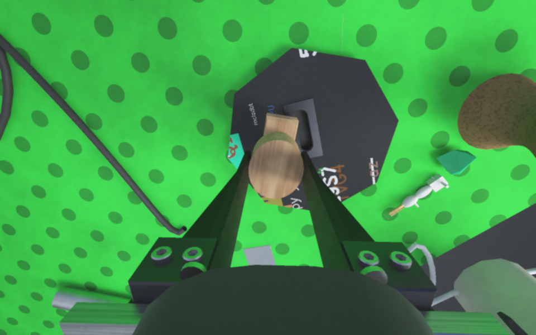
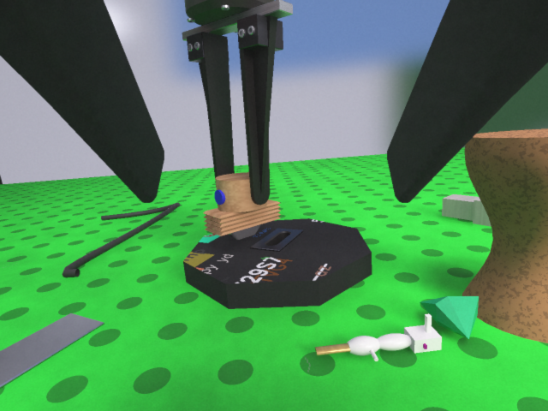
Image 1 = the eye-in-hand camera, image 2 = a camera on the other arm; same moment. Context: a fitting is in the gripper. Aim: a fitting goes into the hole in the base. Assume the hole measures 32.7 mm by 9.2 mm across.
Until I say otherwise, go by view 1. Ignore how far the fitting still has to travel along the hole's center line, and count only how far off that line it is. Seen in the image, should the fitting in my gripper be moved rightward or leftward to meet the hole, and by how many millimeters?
Rightward, 23.8 mm
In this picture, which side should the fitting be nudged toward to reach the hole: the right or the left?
It should be nudged toward the right.
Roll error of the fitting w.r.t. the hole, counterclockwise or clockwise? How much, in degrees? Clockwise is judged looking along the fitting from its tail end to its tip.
Clockwise, 23 deg
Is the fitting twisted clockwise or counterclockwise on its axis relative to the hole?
Clockwise
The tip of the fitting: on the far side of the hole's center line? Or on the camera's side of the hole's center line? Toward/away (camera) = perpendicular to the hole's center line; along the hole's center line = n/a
Far side
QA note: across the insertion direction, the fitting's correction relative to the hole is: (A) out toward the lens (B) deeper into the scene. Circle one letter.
A
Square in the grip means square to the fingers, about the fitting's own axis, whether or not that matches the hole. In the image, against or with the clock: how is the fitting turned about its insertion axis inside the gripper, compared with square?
with the clock
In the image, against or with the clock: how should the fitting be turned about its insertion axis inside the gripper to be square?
against the clock
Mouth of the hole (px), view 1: (303, 131)
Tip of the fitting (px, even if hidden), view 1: (275, 148)
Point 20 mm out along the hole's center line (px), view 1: (305, 137)
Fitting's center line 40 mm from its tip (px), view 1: (275, 166)
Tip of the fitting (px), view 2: (245, 236)
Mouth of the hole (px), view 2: (278, 238)
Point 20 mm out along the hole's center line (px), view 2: (276, 213)
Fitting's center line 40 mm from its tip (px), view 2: (241, 186)
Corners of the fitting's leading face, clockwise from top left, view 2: (233, 238), (252, 233), (256, 234), (237, 240)
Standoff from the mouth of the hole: 2.0 mm
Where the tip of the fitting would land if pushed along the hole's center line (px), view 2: (245, 239)
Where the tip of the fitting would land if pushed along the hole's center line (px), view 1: (275, 148)
